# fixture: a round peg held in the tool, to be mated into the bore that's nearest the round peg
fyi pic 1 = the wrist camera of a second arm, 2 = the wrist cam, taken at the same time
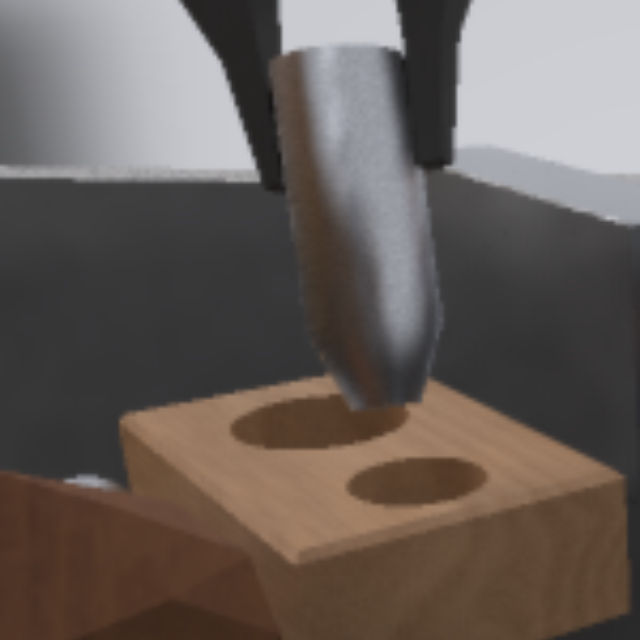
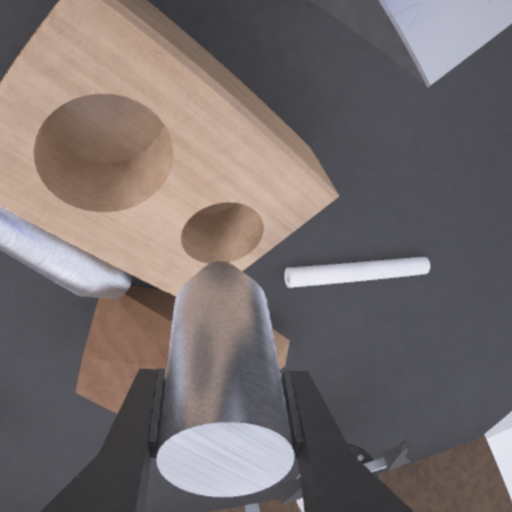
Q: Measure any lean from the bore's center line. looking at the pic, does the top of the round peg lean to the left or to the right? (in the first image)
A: left
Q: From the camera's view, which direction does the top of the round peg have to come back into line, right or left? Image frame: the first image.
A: Right
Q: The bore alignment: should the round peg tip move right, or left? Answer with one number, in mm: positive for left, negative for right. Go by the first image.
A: -4.5
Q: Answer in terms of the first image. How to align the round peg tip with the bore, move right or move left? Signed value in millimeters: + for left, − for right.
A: -4.5
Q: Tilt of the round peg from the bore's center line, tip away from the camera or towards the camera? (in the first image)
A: Towards
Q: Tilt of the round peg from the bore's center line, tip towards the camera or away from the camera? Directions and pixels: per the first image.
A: Towards
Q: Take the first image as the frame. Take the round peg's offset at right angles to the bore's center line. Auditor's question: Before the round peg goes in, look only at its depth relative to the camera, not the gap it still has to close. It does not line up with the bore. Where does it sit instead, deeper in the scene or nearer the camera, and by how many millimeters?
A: Nearer the camera, 1.4 mm
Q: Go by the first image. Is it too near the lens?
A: Yes
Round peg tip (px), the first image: [386, 406]
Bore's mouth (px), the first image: [418, 480]
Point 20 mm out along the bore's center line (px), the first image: [408, 383]
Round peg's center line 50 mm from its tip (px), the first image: [350, 144]
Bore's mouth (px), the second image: [222, 235]
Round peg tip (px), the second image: [219, 280]
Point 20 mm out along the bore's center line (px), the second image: [234, 281]
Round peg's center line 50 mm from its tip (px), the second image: [223, 405]
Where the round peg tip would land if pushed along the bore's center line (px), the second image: [211, 243]
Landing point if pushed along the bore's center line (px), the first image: [394, 485]
